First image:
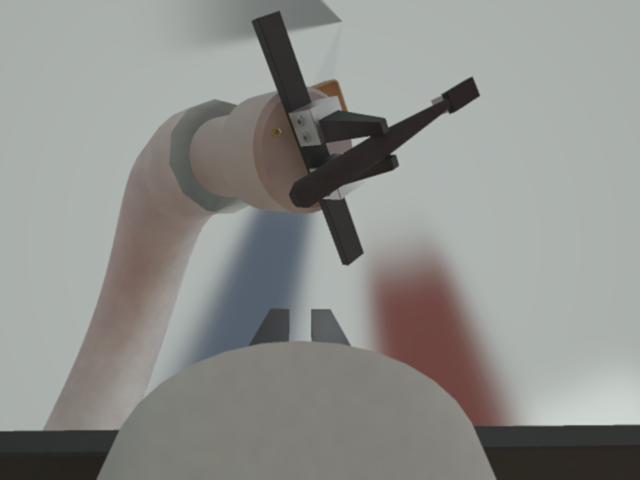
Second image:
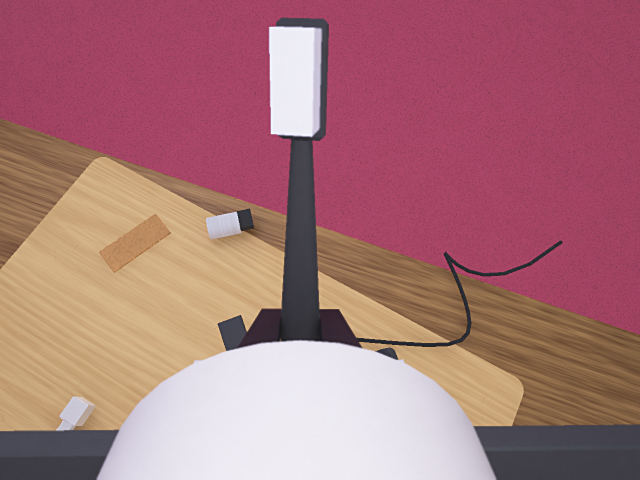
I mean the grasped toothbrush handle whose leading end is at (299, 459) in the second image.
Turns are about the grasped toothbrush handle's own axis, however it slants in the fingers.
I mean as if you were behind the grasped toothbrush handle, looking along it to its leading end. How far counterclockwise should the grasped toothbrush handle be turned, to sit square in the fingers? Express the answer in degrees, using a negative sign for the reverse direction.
12
